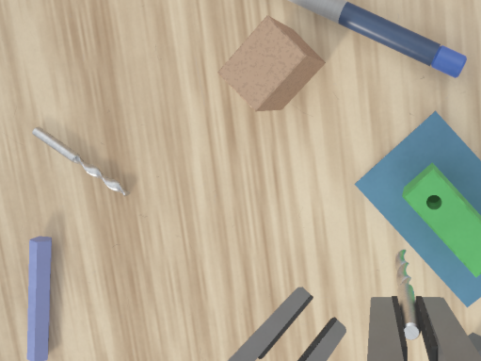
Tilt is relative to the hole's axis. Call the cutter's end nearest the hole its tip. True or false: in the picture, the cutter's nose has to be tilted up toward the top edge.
False

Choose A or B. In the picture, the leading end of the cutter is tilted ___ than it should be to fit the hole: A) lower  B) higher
B

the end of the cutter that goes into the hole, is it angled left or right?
left

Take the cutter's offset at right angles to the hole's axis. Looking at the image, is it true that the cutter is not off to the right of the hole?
Yes

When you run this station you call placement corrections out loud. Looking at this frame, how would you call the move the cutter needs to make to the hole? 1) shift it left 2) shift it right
2

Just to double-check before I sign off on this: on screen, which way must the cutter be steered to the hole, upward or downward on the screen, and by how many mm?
Upward, 17 mm

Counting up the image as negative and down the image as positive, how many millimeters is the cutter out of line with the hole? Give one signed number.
+17 mm

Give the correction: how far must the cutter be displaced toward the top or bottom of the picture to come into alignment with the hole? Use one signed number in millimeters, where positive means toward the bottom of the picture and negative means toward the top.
-17 mm
